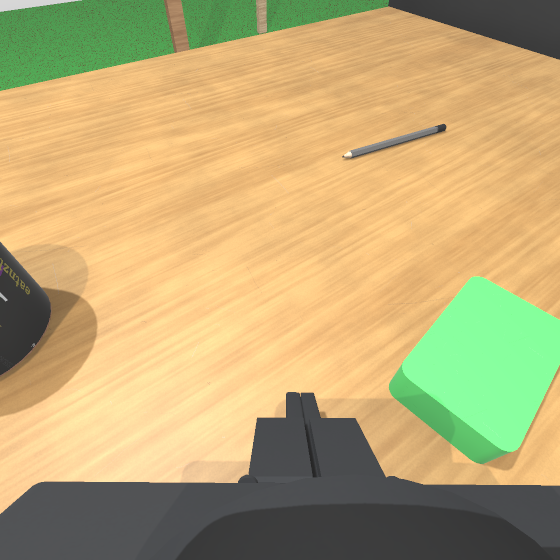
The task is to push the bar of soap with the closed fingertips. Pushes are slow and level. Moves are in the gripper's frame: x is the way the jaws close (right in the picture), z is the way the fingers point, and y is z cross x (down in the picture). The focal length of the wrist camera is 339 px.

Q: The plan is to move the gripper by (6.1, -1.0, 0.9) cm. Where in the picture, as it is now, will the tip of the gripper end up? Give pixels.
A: (423, 381)

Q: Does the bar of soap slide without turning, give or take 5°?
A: Yes
